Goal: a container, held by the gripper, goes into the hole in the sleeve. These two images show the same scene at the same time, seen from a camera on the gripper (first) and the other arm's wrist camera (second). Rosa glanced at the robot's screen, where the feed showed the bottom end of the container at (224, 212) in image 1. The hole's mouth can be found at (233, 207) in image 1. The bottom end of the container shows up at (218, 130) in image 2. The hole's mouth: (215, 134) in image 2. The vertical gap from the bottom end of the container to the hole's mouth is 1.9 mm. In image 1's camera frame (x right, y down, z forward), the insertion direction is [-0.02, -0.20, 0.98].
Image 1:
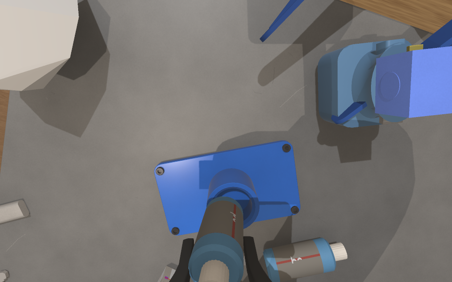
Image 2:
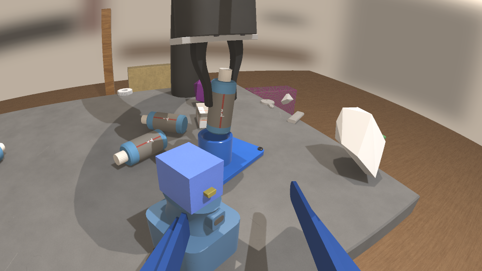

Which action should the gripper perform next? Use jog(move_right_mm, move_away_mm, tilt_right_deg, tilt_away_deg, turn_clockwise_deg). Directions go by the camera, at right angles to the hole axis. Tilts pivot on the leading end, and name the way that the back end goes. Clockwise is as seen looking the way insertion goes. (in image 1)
jog(6.3, -2.3, 5, 1, 0)
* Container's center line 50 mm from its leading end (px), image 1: (216, 263)
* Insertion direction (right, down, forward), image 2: [-0.06, 0.90, 0.44]
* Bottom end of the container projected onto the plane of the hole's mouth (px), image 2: (218, 132)
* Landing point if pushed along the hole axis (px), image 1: (224, 211)
